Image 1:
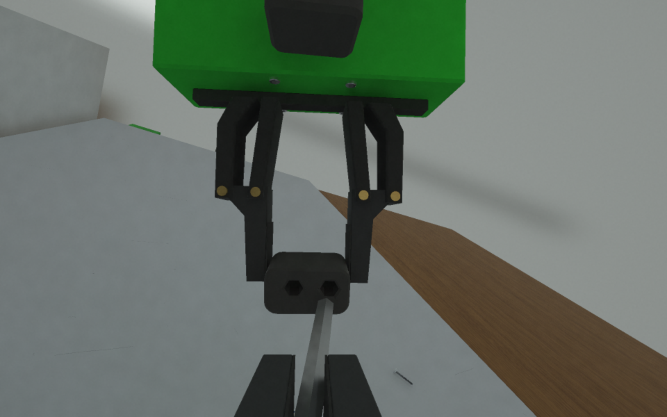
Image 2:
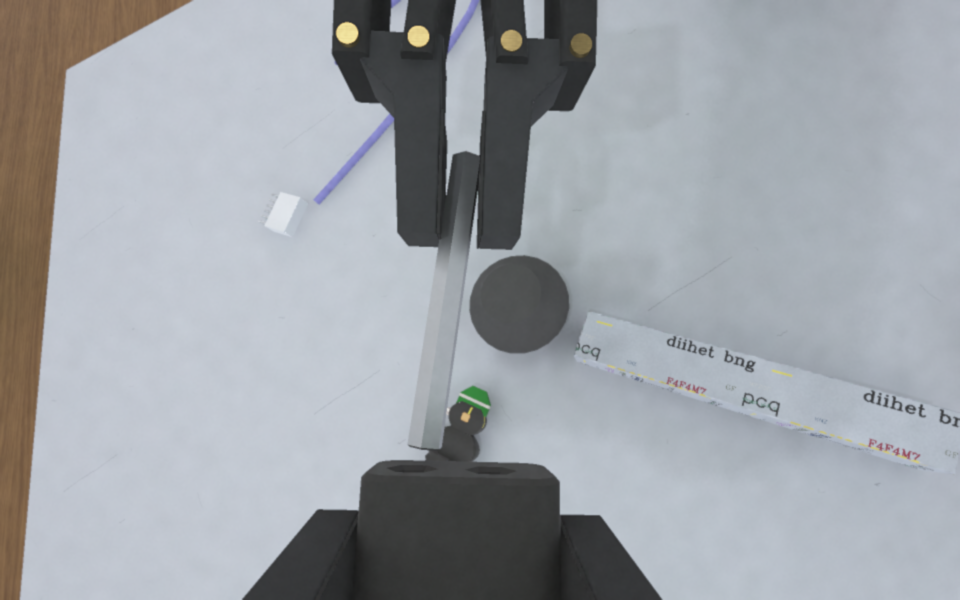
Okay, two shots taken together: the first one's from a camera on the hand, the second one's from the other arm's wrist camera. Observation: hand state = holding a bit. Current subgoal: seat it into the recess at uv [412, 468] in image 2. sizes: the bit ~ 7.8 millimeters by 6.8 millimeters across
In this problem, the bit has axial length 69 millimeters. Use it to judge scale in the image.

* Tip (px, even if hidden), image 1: (325, 305)
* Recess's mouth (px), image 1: (329, 289)
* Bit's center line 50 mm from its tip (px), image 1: (311, 391)
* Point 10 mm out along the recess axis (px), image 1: (330, 300)
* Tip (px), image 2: (424, 448)
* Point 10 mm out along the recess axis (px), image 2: (415, 417)
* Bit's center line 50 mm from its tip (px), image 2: (456, 230)
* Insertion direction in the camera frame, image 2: [-0.03, 0.98, -0.20]
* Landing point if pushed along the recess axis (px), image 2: (423, 464)
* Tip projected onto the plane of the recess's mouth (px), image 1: (325, 302)

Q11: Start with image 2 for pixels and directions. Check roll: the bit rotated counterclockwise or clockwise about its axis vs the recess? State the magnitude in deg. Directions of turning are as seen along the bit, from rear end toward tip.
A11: Counterclockwise, 23°

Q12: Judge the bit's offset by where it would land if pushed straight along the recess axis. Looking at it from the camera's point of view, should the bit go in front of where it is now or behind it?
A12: front

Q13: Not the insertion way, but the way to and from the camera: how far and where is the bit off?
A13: 5.8 mm too far from the camera

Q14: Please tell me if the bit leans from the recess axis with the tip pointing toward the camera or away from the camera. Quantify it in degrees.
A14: Away, 1°

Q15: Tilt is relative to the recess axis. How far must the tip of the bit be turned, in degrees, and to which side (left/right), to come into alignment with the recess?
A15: 6 degrees, right

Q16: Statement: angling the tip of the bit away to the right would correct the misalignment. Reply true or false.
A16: true

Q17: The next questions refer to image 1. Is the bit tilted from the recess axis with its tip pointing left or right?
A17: Right
